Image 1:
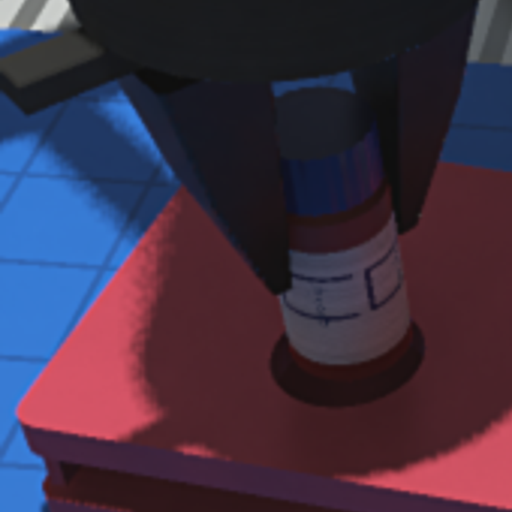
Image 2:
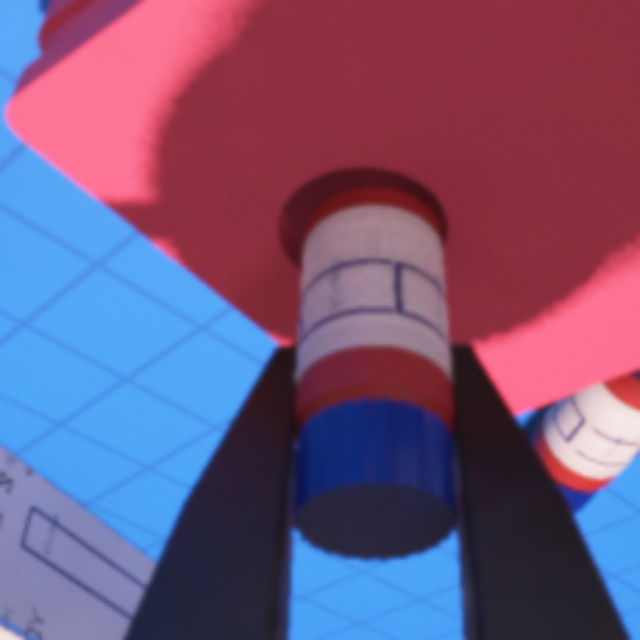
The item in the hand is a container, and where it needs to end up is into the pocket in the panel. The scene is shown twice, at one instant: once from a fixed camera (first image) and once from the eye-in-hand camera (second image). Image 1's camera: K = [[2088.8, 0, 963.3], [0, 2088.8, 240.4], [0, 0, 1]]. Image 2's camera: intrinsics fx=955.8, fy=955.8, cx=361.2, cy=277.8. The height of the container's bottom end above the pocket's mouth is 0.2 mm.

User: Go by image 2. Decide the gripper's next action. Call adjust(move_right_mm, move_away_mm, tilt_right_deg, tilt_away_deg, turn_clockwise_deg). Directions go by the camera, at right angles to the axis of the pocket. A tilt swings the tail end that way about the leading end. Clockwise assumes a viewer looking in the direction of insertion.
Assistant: adjust(-1.6, 0.8, 0, 0, 0)
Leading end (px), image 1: (353, 346)
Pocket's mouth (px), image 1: (348, 354)
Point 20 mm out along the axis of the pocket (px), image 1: (332, 273)
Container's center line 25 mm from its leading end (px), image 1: (334, 245)
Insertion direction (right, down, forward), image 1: [-0.05, 0.76, 0.65]
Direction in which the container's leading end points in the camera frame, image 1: [-0.06, 0.75, 0.65]
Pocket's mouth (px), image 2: (362, 232)
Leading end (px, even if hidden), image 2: (372, 229)
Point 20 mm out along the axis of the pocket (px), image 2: (362, 326)
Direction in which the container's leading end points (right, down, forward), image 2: [0.00, -0.74, 0.67]
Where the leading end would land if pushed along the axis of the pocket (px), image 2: (372, 228)
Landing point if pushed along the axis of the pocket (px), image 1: (353, 347)
